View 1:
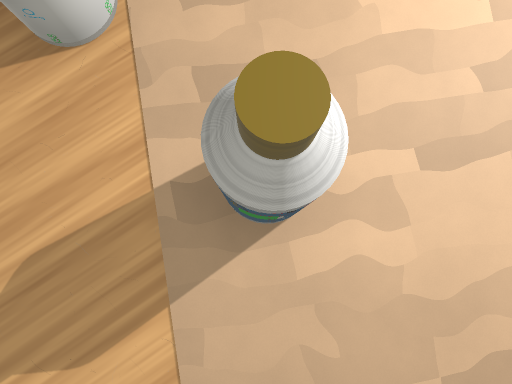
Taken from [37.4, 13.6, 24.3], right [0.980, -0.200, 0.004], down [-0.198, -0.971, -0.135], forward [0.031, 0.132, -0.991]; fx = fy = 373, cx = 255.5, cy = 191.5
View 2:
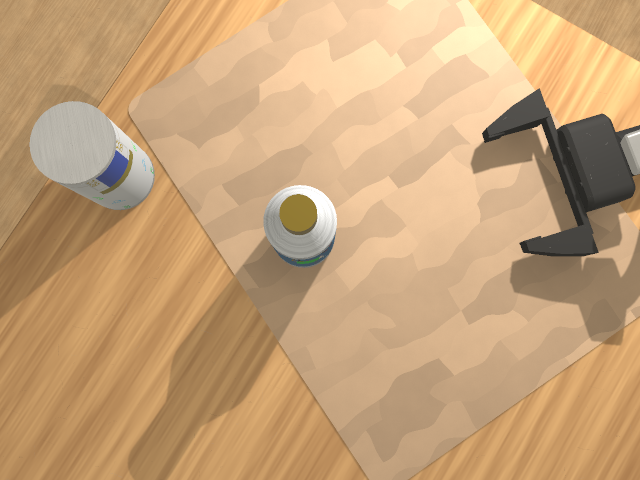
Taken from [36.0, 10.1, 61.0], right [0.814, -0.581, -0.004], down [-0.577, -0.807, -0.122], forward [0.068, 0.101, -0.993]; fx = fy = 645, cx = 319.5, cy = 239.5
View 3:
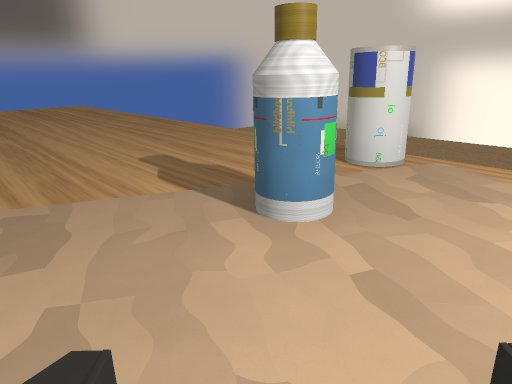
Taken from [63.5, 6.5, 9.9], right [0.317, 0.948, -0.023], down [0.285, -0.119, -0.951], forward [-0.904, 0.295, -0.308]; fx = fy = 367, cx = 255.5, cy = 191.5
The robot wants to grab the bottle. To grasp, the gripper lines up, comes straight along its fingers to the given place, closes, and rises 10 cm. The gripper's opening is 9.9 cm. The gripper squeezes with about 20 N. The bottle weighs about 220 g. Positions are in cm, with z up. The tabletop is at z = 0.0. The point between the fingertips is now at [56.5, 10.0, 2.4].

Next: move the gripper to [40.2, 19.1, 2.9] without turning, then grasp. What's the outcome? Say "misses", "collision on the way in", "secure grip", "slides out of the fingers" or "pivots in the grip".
secure grip

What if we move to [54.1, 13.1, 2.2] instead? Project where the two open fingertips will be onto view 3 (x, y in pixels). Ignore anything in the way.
[214, 306] and [498, 301]

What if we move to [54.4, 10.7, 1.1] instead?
[145, 354] and [444, 349]

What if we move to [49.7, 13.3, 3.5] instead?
[195, 225] and [415, 221]
